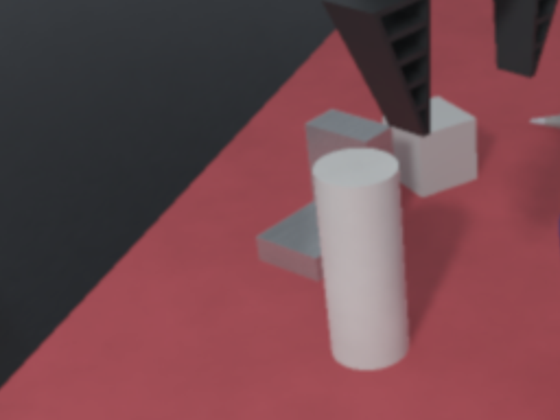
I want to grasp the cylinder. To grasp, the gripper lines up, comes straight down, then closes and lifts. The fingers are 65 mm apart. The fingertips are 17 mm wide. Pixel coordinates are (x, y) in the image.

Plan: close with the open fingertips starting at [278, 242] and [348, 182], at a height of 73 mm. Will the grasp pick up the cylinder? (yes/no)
no
